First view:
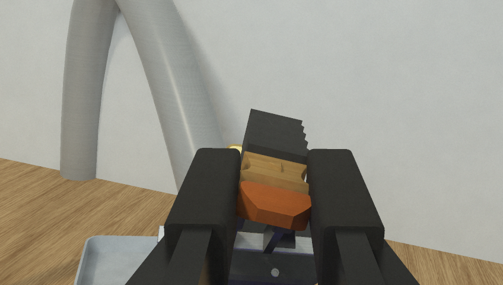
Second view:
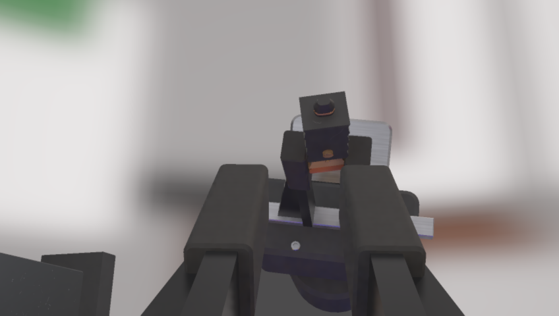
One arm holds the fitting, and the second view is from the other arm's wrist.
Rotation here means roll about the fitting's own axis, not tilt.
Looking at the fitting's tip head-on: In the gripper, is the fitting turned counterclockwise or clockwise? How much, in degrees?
13° counterclockwise

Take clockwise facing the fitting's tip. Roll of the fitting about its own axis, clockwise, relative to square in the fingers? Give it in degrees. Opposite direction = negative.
-13

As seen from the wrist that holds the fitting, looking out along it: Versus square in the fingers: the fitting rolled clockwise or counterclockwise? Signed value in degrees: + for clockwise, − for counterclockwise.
13
